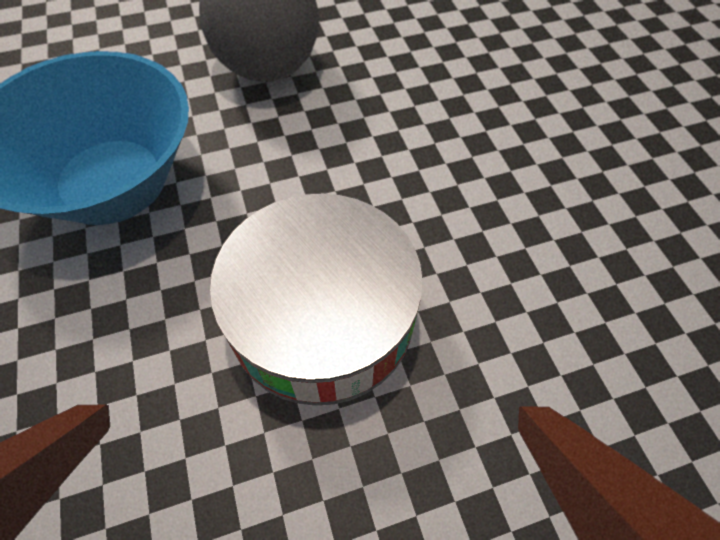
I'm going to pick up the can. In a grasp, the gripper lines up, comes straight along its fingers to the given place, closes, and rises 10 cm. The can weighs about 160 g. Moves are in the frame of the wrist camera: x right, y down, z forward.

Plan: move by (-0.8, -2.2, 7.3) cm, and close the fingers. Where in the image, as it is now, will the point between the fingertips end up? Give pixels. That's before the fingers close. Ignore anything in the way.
(309, 303)

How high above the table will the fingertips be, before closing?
4.3 cm

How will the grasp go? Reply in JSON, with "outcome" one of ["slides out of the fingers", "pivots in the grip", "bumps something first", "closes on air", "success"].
{"outcome": "closes on air"}

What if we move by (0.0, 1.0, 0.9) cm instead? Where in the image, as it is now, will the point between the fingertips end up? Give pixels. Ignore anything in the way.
(317, 447)

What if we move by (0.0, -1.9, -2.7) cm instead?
(301, 355)

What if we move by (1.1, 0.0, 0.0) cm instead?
(361, 416)

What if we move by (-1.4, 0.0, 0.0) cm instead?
(253, 416)
